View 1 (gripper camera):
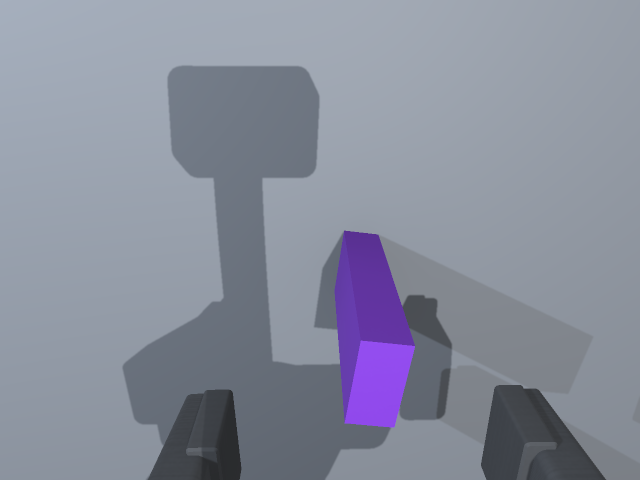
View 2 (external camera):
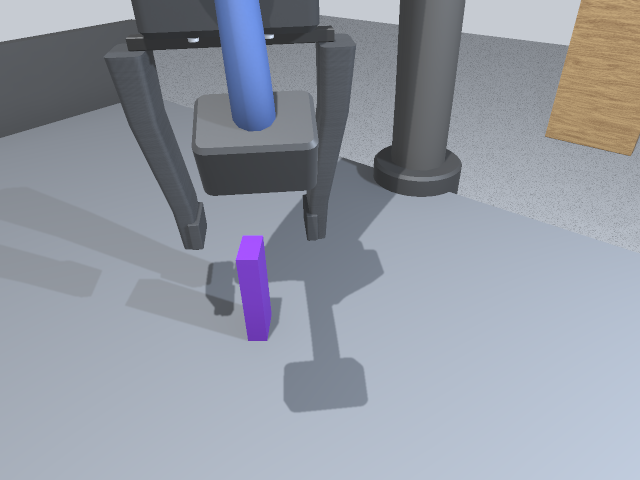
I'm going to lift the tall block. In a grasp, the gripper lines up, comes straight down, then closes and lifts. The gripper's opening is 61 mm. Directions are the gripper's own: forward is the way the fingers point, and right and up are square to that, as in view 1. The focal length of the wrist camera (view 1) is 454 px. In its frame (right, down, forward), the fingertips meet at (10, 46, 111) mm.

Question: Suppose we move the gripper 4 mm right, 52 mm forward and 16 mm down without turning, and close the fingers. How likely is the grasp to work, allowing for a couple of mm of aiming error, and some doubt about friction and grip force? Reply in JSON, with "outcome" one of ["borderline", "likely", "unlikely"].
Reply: {"outcome": "unlikely"}

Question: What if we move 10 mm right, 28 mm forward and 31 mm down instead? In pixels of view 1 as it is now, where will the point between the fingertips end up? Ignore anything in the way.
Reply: (381, 432)
